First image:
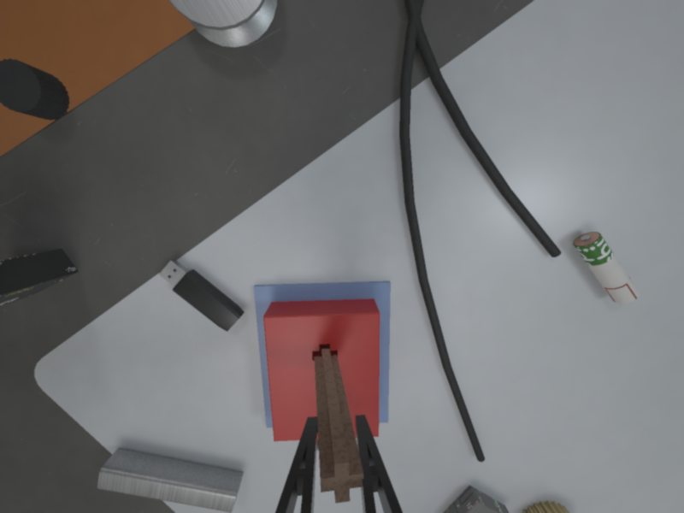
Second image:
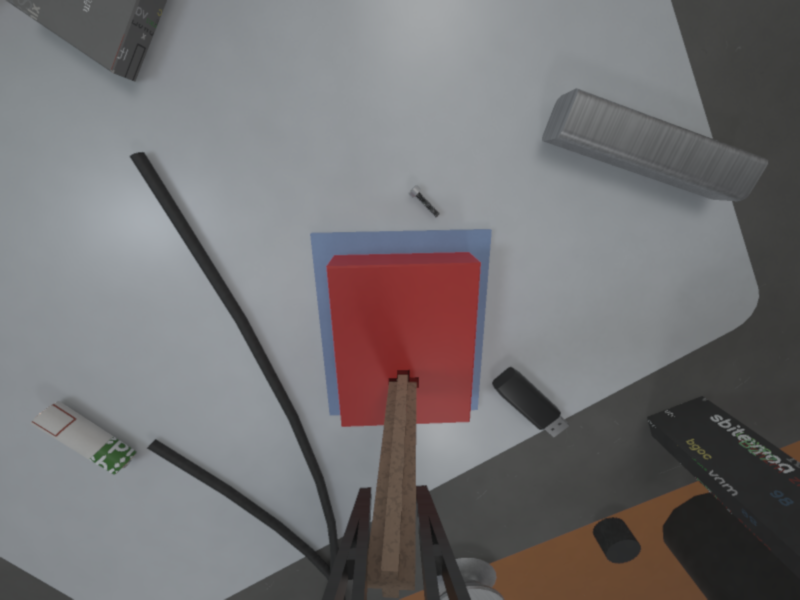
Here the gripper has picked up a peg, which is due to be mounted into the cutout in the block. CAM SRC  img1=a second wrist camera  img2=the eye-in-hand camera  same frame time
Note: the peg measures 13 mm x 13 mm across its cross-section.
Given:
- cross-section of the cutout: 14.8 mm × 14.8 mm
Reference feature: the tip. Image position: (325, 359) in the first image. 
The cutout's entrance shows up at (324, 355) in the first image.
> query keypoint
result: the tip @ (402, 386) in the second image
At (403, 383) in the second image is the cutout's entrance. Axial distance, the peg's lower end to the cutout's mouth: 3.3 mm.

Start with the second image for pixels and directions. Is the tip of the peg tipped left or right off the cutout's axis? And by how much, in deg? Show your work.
Tip at (402, 386)
50 mm back along its center line: (396, 484)
If it were straight, that would be at (409, 474)
The difference has a component of 14.0 px left
At about 2.99 px/mm, that's 14.0 / 2.99 = 4.7 mm
Its rear end leans asin(4.7 / 50) = 5° that way, so its tip points right
Answer: right, 5 degrees
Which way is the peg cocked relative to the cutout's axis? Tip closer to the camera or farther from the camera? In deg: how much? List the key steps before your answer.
If it were straight, the peg would be seen about 35° from end-on
It's seen about 40° from end-on
Its rear end leans 40 - 35 = 5° farther from the camera, so its tip points closer to the camera
Answer: closer, 5 degrees
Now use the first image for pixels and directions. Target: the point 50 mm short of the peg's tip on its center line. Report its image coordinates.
(333, 419)
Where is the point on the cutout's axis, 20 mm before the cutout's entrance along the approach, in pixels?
(323, 377)
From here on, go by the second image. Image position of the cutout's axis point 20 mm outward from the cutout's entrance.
(406, 410)
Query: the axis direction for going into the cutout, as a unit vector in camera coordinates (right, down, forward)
[-0.04, -0.34, 0.94]
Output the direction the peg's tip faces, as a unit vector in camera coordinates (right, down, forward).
[0.05, -0.43, 0.90]
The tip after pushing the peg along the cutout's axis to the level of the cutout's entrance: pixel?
(402, 382)
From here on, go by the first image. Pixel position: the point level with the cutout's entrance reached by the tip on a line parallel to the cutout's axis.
(325, 356)
